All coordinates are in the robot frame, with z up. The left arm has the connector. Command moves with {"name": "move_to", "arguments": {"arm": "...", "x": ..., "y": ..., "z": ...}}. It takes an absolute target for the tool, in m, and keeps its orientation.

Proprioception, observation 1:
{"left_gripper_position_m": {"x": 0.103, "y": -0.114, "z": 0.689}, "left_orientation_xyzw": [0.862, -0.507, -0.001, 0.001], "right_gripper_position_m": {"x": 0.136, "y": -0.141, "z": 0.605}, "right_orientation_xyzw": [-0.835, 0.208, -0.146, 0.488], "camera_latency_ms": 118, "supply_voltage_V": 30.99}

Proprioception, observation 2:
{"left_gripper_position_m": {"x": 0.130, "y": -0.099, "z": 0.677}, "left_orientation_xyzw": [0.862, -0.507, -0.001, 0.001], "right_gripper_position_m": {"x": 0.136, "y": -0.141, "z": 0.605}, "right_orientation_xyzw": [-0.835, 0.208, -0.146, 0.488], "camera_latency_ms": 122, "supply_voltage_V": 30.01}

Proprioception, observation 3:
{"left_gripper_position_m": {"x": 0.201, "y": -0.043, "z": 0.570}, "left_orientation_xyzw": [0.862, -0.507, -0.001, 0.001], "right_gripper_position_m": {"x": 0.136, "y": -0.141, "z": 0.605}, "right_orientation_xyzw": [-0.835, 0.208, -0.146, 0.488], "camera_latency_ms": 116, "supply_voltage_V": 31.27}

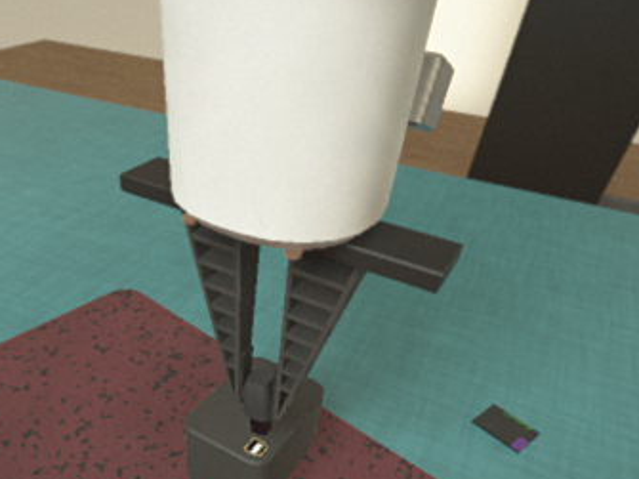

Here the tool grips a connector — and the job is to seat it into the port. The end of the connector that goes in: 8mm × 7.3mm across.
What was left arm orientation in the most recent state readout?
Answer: [0.862, -0.507, -0.001, 0.001]
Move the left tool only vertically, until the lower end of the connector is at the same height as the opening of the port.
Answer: {"name": "move_to", "arguments": {"arm": "left", "x": 0.201, "y": -0.043, "z": 0.559}}
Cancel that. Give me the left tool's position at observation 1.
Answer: {"x": 0.103, "y": -0.114, "z": 0.689}
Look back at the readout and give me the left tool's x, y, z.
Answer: {"x": 0.201, "y": -0.043, "z": 0.570}
